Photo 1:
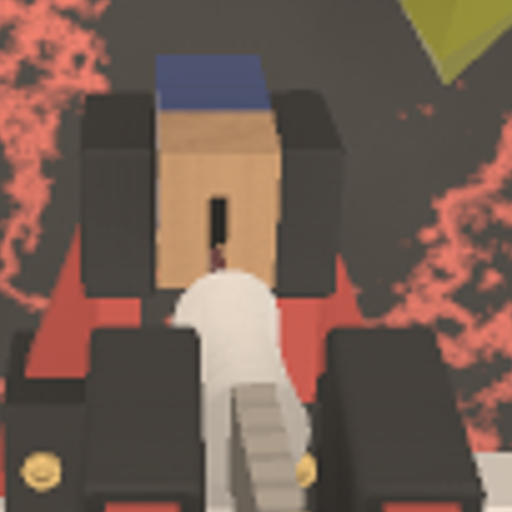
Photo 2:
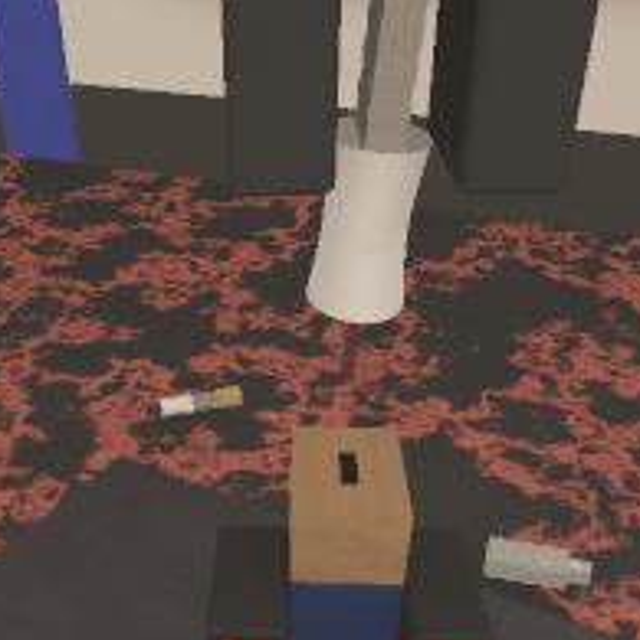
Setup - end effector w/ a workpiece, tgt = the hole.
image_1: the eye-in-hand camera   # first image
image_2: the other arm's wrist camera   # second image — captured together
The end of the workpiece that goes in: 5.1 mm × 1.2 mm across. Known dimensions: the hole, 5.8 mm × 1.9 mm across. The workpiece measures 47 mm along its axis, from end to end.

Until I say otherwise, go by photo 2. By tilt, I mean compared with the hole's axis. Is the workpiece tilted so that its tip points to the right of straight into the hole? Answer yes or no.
no
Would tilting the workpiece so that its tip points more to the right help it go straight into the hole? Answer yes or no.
yes
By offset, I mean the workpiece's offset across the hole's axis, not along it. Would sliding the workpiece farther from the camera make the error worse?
Yes
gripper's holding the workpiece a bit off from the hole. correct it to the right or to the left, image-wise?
to the right
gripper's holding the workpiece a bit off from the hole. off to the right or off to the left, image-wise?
to the left
